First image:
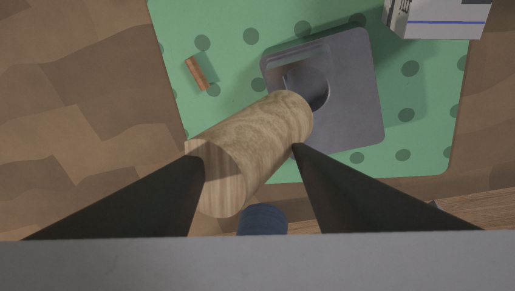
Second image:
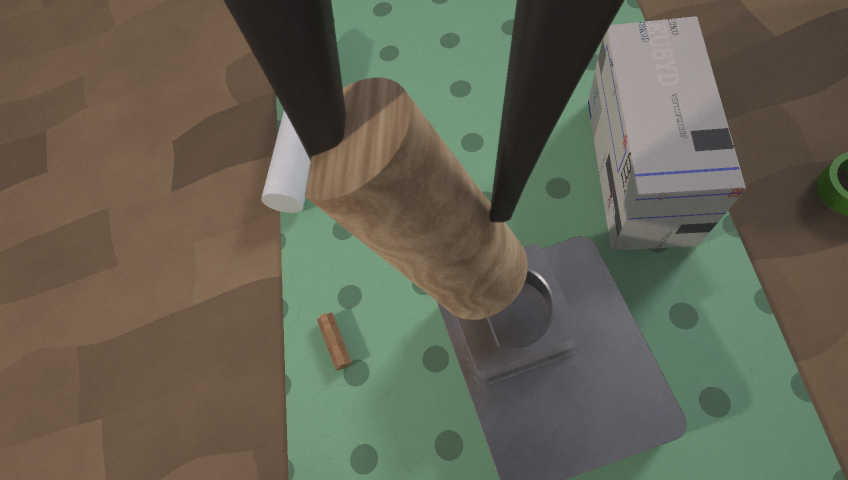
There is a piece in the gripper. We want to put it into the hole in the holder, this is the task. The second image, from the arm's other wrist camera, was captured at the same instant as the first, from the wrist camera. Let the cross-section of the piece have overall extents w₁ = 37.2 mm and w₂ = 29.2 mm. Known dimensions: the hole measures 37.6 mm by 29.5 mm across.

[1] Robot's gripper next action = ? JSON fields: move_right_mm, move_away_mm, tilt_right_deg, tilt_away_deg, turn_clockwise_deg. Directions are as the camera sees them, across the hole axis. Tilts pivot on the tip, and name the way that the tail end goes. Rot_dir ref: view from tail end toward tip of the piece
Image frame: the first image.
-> {"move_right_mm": 11.7, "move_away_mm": -0.4, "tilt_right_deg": 20, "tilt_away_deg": 6, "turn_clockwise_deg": -18}
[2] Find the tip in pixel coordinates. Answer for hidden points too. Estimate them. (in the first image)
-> [285, 118]
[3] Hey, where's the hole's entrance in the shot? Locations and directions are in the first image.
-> [303, 91]
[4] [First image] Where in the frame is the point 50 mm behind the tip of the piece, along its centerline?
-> [247, 148]
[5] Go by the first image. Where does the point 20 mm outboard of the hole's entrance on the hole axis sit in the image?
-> [303, 102]
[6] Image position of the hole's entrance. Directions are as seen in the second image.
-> [509, 304]
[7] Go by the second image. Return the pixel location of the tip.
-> [479, 272]
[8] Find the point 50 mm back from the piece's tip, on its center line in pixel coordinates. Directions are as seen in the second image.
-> [414, 205]
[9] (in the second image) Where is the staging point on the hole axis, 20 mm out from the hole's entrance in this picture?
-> [510, 290]
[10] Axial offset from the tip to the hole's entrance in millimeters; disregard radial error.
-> 45.3 mm
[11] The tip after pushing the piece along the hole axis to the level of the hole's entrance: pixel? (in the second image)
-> [483, 307]
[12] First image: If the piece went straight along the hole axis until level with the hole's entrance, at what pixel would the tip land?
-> [287, 92]
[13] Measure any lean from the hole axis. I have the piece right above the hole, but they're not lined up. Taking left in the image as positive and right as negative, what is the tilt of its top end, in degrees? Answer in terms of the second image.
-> 21°
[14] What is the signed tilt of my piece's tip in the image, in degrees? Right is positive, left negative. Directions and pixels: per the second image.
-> 21°
